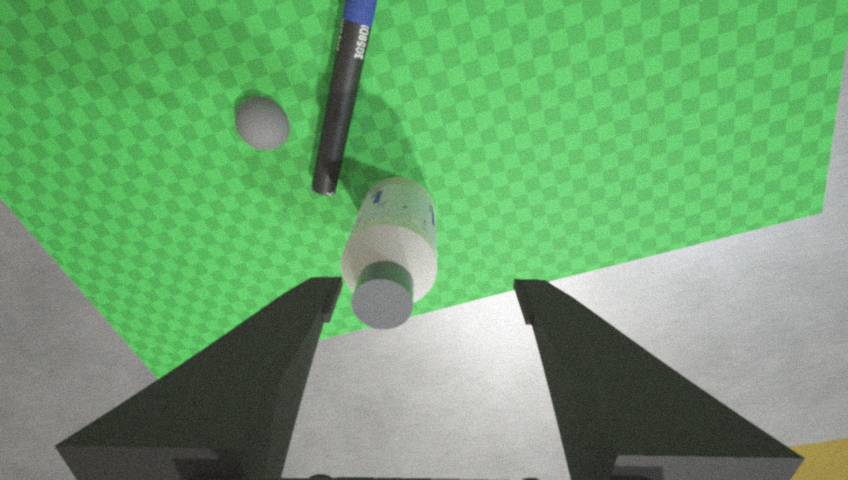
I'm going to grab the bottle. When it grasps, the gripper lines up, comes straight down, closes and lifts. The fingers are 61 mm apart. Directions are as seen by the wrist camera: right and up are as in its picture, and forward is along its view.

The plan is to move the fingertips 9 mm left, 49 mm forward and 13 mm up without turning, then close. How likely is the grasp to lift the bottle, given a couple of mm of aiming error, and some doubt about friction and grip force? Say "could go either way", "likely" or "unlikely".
unlikely

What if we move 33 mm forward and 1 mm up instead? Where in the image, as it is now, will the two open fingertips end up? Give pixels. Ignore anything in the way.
(358, 271) and (496, 273)

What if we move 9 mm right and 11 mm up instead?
(368, 249) and (538, 251)

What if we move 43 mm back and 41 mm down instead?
(307, 463) and (552, 467)

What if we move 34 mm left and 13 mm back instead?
(231, 284) and (418, 286)

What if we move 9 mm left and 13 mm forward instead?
(326, 277) and (481, 278)

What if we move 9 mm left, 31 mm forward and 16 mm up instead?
(336, 235) and (475, 237)

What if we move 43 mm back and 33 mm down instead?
(307, 430) and (552, 434)

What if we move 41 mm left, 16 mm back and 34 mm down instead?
(204, 391) and (395, 394)
